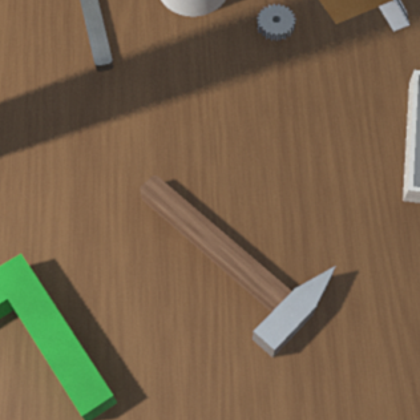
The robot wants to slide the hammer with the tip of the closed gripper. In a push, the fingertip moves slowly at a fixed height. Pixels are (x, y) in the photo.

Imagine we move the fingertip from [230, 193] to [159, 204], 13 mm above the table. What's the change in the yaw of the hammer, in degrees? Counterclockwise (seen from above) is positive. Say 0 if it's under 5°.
11

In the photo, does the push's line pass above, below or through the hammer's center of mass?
Above it

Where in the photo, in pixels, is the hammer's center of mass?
[283, 306]

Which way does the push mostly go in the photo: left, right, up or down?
left
